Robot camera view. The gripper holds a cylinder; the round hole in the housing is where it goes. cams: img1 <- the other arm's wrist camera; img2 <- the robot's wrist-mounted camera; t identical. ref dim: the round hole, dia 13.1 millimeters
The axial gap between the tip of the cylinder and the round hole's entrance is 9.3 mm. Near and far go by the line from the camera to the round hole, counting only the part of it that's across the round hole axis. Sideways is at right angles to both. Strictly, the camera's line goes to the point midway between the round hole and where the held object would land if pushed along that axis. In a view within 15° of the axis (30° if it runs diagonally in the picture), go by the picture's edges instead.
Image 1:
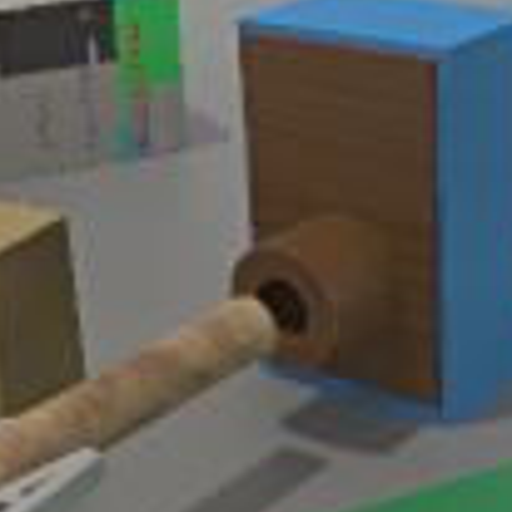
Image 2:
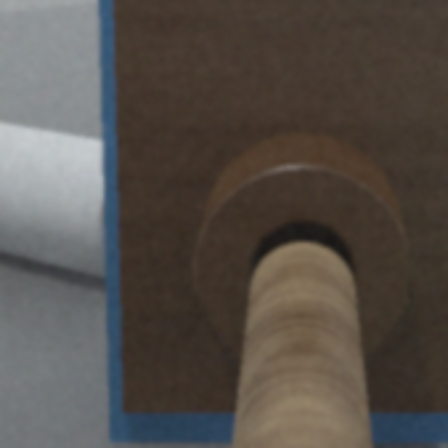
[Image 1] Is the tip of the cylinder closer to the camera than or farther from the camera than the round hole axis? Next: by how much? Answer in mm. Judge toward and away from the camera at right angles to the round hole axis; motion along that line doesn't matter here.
0.0 mm
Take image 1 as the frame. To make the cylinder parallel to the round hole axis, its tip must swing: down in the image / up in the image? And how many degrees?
0.0°
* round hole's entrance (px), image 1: (281, 310)
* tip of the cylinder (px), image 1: (251, 327)
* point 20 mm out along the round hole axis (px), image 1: (216, 347)
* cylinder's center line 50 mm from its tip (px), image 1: (70, 429)
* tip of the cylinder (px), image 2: (302, 293)
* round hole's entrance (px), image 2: (302, 273)
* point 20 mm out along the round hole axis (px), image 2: (302, 319)
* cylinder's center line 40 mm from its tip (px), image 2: (302, 407)
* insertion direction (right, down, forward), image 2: [0.00, -0.20, 0.98]
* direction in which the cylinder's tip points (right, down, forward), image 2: [0.00, -0.20, 0.98]
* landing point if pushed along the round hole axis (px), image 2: (302, 273)
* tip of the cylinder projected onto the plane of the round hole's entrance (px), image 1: (281, 310)
